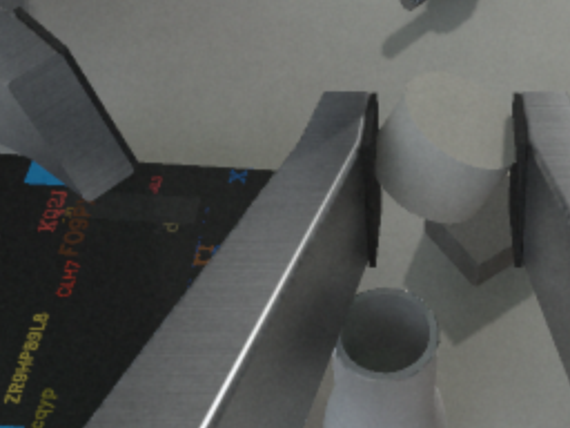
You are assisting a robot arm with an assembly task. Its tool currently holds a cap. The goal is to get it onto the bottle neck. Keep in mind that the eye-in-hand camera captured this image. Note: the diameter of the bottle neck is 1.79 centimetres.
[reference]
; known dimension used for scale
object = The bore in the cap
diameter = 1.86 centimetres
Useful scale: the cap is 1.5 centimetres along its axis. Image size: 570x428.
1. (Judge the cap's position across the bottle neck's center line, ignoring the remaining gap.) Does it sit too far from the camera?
Yes.

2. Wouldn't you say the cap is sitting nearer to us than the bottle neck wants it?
No

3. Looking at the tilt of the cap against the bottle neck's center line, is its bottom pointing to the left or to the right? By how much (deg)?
Left, 25°

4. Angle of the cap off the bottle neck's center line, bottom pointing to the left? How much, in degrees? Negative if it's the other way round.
25

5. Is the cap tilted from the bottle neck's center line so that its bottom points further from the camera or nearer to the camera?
Nearer

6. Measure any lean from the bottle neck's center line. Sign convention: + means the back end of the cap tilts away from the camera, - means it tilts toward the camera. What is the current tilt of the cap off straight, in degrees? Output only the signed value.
+8
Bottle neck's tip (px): x=385, y=332
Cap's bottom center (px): x=425, y=174
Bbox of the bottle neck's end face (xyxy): [330, 286, 439, 381]
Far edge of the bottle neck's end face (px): x=387, y=286
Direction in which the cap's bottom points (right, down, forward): [-0.46, 0.65, 0.61]
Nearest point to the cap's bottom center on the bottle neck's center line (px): x=385, y=311
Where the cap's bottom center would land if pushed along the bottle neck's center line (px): x=424, y=197
